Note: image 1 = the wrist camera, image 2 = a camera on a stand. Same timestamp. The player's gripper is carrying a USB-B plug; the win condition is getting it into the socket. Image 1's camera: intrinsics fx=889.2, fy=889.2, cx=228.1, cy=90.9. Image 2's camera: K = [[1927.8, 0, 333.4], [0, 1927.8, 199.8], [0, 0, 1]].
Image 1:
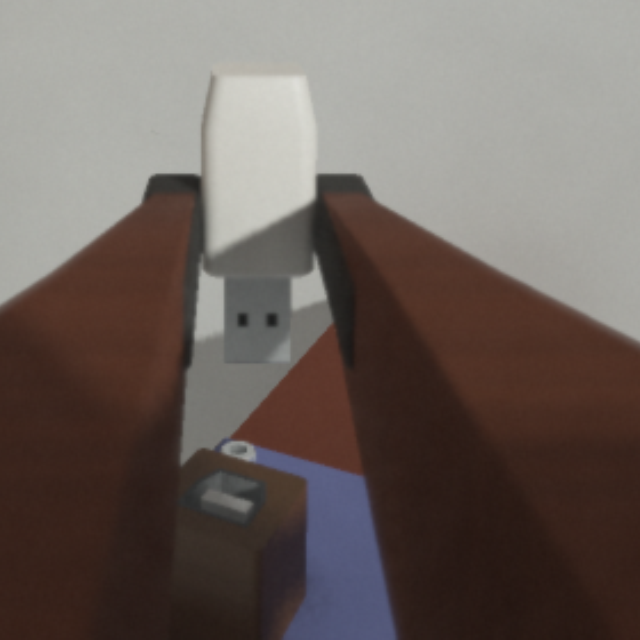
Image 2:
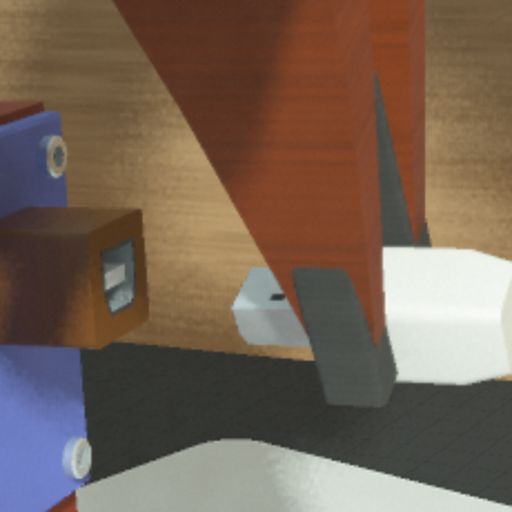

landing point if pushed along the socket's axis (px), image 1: (255, 488)
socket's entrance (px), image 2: (119, 277)
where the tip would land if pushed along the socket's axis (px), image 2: (112, 303)
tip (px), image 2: (246, 308)
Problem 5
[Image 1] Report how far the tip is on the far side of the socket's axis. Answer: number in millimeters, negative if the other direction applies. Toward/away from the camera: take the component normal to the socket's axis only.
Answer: +1
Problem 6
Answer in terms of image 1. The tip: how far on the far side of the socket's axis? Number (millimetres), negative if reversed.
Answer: +1
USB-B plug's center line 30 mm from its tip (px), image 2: (472, 317)
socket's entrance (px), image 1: (227, 495)
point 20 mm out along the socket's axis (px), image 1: (227, 348)
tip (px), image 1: (256, 350)
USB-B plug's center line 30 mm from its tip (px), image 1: (257, 114)
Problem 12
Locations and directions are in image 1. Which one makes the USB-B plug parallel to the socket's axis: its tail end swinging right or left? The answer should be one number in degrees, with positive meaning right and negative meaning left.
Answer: 0
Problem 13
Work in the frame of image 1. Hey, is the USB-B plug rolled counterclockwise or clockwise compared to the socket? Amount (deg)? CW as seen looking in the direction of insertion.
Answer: counterclockwise, 27°
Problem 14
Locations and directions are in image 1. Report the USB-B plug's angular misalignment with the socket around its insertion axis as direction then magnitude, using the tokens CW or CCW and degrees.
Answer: CCW 27
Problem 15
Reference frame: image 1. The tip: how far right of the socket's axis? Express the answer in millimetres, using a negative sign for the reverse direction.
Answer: +4
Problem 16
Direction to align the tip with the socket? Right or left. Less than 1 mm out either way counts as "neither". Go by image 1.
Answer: left
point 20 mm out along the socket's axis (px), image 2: (259, 282)
